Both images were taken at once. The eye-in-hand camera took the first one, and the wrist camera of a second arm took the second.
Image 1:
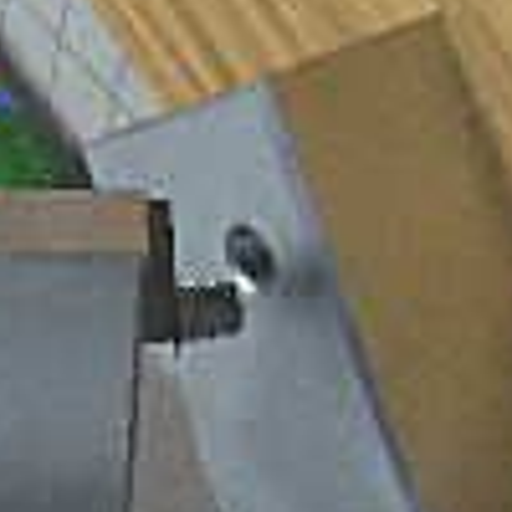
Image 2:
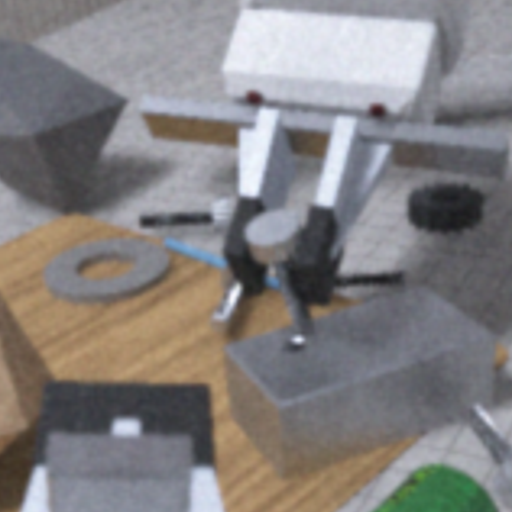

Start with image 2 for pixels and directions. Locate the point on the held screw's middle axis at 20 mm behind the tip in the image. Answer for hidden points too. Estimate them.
[287, 275]

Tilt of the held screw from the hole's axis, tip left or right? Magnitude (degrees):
11 deg right

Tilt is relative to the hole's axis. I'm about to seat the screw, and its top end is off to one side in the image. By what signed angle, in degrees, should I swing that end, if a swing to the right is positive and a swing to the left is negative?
11°

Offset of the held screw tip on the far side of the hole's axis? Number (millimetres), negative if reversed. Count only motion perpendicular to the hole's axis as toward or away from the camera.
1.2

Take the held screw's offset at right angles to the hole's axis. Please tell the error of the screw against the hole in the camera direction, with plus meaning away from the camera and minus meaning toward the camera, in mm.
+1.2 mm

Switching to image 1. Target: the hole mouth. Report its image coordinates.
[250, 260]

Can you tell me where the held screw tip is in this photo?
[231, 307]

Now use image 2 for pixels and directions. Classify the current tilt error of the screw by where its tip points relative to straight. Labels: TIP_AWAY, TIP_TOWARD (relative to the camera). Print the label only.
TIP_AWAY

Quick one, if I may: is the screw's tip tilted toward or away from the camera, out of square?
Away

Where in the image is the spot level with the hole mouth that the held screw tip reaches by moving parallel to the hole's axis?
[306, 342]

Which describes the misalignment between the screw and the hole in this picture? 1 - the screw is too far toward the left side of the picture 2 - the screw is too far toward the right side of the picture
2

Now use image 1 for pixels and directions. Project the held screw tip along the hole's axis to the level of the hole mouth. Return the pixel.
[260, 294]

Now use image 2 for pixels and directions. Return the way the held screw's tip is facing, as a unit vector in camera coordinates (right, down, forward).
[0.27, 0.64, 0.72]

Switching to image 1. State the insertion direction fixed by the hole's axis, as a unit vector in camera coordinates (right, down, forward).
[0.76, -0.32, 0.57]

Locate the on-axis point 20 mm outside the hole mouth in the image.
[89, 332]

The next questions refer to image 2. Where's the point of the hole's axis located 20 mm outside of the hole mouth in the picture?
[289, 280]

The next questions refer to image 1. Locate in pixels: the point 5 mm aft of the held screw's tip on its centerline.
[187, 313]

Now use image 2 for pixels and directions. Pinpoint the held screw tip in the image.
[305, 330]

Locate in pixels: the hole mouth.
[294, 345]

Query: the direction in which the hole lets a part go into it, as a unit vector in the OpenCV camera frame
[0.08, 0.81, 0.59]
